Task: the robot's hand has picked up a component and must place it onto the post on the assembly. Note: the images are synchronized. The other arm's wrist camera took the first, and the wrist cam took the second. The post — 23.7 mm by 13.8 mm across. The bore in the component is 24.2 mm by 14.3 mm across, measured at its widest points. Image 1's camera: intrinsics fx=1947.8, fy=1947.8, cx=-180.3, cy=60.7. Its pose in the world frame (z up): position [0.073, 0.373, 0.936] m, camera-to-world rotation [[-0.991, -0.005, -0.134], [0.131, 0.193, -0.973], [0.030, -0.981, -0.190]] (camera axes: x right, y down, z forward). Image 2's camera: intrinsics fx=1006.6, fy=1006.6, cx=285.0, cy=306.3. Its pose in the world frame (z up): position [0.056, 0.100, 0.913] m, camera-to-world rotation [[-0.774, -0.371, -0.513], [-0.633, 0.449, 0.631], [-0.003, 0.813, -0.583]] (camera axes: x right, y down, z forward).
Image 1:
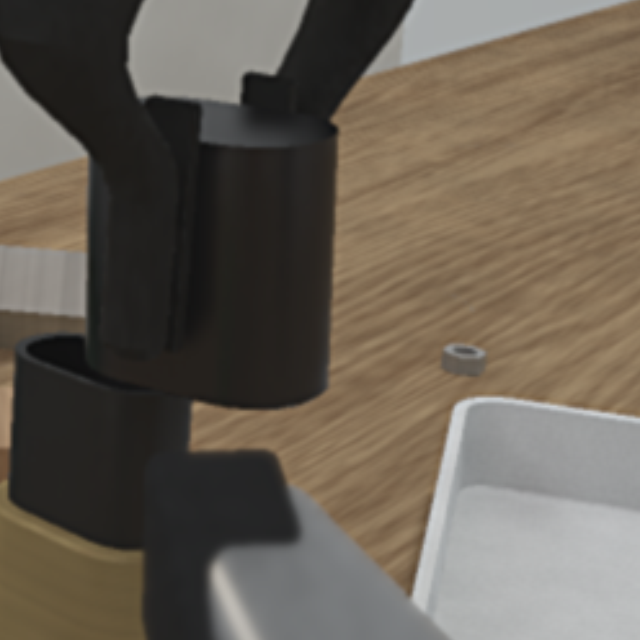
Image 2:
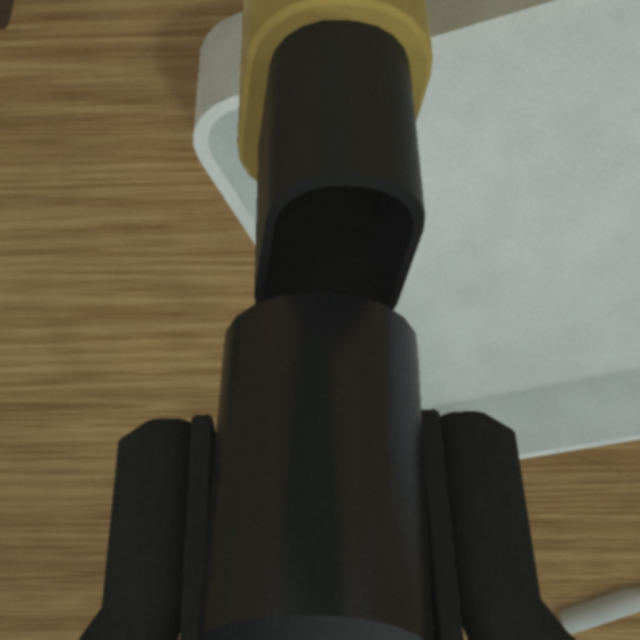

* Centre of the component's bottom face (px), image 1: [204, 370]
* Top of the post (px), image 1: [102, 362]
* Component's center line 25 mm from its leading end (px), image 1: [210, 161]
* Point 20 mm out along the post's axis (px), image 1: [112, 203]
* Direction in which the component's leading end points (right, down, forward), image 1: [0.01, 0.98, 0.20]
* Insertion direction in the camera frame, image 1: [-0.03, 0.98, 0.19]
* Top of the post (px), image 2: [335, 263]
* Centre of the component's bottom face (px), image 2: [321, 377]
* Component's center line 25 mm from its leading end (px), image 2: [316, 620]
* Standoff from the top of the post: 0.31 cm
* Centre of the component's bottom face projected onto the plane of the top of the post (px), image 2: [320, 351]
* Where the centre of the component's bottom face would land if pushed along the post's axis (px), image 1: [202, 396]
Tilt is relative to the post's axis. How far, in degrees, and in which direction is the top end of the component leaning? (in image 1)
2° to the left
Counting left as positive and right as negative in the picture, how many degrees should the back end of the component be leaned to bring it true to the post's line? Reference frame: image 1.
-2°
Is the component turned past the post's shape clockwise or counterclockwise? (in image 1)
counterclockwise
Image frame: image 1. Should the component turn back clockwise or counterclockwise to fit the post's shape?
clockwise
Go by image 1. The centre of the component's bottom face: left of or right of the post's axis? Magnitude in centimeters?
Right, 1.19 cm
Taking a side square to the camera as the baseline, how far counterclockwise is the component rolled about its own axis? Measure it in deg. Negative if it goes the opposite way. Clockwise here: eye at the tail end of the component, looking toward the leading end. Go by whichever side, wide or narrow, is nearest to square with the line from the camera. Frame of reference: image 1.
-30
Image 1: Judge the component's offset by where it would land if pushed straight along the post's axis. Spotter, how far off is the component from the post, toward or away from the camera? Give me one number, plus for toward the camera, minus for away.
+8.7 mm
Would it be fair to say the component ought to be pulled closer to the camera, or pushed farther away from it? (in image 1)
pushed
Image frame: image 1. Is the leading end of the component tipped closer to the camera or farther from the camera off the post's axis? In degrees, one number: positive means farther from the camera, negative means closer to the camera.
1
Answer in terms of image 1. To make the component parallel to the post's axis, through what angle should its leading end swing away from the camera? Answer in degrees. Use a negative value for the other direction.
-1
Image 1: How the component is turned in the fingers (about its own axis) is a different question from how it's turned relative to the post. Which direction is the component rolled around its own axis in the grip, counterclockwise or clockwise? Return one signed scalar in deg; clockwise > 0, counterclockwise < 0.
0
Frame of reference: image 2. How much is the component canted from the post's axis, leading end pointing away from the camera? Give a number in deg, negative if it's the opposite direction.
2
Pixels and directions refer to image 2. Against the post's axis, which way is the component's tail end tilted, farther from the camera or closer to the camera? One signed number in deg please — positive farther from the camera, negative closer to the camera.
-2
